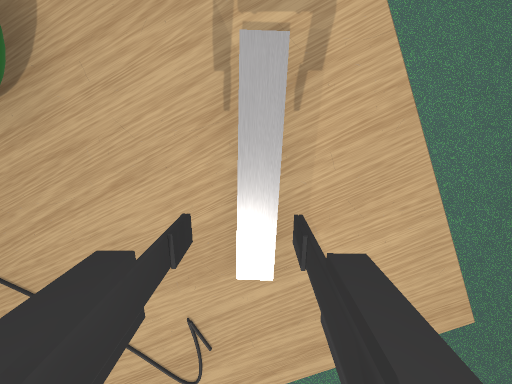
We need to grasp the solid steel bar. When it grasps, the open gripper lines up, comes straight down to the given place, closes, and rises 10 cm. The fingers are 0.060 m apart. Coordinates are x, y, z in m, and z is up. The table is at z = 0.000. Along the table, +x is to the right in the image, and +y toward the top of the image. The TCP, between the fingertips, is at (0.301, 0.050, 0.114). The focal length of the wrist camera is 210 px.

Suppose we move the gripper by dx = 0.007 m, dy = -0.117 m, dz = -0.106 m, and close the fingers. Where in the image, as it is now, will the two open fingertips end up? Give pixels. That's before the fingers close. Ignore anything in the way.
(232, 278) and (281, 279)

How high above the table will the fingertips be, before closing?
0.007 m

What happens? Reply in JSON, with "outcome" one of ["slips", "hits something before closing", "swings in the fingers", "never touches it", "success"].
{"outcome": "swings in the fingers"}

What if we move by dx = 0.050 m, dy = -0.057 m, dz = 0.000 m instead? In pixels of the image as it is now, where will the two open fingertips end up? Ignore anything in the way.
(273, 307) and (365, 309)

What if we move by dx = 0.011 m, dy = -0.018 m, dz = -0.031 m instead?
(220, 232) and (299, 233)
